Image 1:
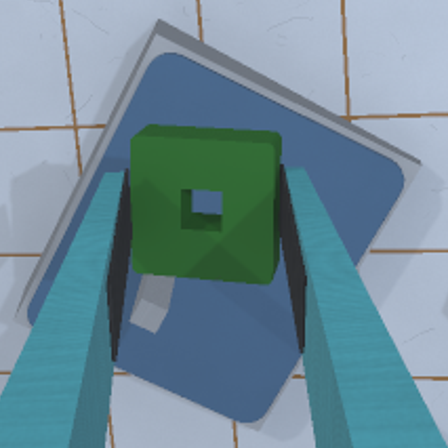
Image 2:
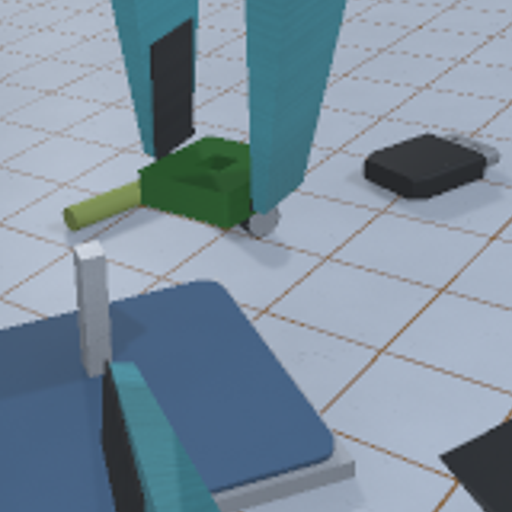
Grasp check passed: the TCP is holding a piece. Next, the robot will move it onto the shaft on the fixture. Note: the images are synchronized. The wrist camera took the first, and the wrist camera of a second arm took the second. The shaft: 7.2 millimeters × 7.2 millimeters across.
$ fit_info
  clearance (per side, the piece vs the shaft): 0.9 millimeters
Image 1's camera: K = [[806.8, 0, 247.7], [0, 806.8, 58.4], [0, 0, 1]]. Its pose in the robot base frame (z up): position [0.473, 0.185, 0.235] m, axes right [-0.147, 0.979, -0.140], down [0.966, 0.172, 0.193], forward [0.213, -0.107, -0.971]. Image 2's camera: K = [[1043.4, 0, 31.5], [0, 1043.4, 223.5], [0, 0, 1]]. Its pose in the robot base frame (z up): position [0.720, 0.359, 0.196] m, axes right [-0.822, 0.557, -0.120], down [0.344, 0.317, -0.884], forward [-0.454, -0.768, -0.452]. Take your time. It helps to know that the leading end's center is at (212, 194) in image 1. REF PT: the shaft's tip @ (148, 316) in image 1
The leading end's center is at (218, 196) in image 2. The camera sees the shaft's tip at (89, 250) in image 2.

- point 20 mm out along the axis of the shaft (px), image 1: (136, 367)
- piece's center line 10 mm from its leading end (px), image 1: (201, 210)
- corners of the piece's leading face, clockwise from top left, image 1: (144, 123), (281, 131), (279, 265), (146, 254)
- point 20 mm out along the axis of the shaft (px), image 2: (85, 188)
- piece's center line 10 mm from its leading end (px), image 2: (216, 163)
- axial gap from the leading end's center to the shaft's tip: 6 mm
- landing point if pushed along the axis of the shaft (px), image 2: (218, 215)
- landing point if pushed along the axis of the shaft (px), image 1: (213, 183)
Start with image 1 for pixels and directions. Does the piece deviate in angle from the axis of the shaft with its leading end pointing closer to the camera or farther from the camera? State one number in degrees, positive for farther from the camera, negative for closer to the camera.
+3
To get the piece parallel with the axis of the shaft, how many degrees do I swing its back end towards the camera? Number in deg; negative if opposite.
-3
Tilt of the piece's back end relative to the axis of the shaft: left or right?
left
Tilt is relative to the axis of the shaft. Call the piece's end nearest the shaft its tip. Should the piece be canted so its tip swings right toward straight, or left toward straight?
Left
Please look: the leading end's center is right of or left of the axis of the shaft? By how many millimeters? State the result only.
right, 9 mm
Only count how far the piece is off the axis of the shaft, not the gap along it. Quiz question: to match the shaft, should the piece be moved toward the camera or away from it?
Away from it
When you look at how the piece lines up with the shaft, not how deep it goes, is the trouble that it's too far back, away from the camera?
No
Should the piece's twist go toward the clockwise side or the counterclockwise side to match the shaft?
clockwise
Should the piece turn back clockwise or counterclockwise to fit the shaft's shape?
clockwise
